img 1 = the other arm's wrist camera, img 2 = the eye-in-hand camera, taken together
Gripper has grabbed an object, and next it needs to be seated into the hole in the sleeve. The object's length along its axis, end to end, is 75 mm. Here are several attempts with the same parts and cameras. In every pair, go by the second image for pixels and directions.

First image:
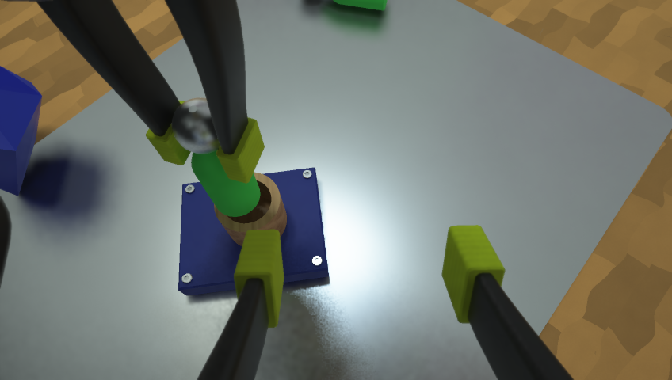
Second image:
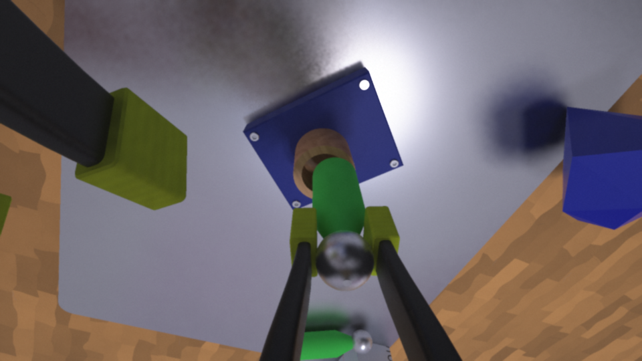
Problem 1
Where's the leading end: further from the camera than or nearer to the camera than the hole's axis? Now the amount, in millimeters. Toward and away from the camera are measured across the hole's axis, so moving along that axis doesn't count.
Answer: 1 mm further
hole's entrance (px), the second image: (324, 174)

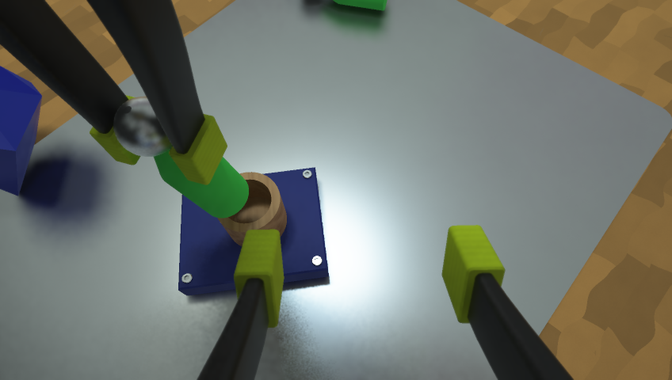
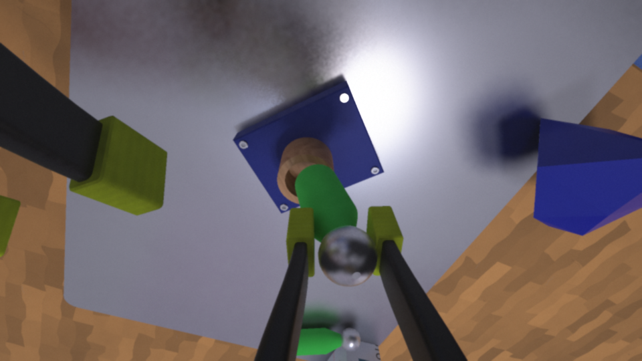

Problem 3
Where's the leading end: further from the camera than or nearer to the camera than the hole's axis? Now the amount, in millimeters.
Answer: 5 mm nearer
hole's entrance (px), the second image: (306, 181)
